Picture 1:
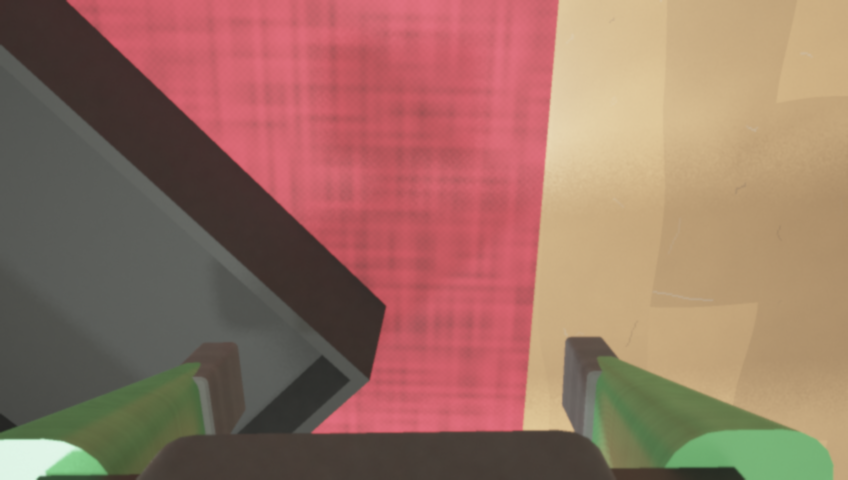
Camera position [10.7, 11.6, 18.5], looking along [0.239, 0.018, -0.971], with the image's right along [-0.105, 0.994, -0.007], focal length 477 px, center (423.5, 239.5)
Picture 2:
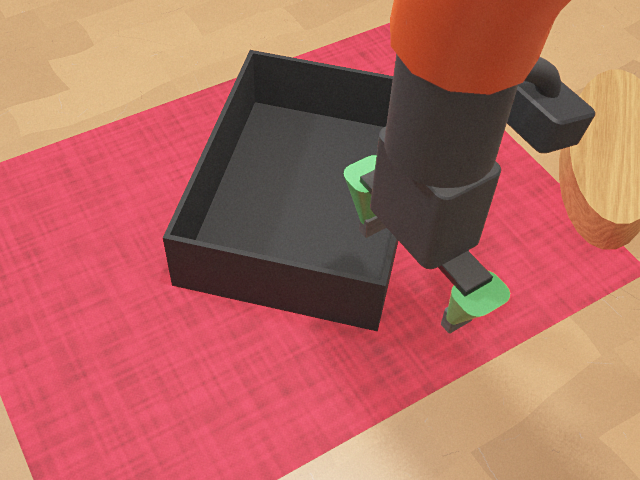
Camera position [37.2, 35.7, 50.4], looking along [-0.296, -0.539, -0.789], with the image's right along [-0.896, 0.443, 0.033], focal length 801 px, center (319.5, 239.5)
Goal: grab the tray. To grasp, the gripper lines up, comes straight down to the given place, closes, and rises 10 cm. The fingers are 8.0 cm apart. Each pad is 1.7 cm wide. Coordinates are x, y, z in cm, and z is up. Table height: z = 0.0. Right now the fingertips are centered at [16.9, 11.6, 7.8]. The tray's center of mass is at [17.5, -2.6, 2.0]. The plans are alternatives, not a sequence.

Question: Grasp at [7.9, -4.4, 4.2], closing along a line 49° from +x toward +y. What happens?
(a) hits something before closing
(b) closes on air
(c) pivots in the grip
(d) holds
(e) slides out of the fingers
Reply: d

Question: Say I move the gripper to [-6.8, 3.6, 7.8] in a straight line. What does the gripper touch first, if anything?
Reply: Nothing

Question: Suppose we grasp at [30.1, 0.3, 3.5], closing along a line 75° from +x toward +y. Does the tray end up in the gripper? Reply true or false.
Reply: false

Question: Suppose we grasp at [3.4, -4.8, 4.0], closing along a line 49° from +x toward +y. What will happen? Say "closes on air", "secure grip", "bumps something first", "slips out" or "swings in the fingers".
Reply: closes on air

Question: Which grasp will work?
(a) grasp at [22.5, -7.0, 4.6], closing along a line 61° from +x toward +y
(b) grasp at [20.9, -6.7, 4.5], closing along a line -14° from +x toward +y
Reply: (b)
